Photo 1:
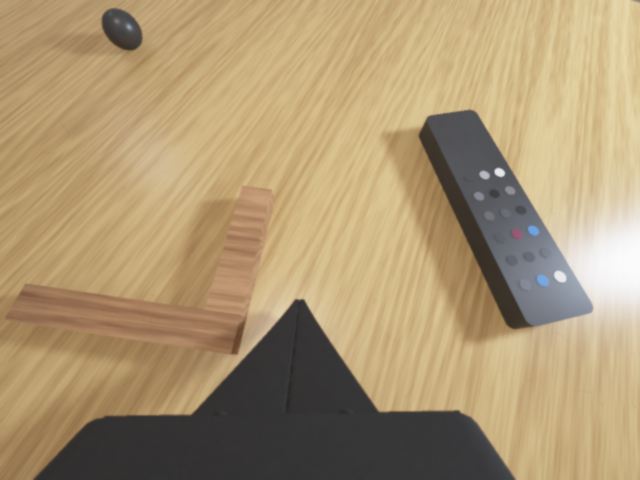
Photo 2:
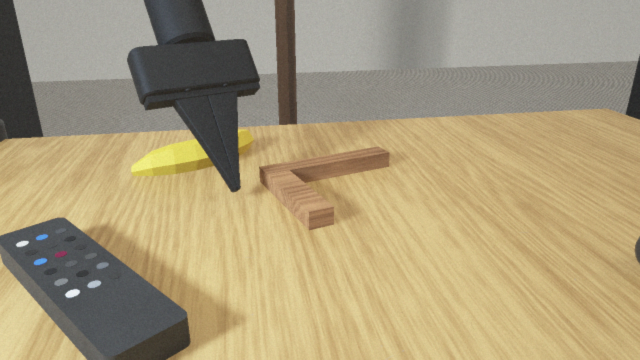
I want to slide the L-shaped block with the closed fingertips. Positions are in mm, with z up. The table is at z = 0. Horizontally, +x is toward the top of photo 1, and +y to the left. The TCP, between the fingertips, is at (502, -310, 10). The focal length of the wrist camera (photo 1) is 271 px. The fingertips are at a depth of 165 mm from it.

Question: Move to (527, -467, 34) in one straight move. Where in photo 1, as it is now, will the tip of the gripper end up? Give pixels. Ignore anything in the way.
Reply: (574, 256)

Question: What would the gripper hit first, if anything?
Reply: Nothing
